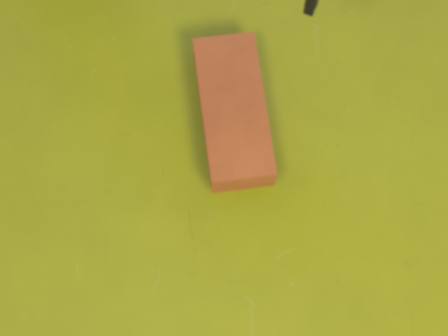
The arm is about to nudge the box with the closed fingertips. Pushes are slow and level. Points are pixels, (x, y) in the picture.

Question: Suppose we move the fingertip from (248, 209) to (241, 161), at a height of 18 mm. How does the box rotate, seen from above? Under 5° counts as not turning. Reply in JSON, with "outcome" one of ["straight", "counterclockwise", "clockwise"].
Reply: {"outcome": "straight"}
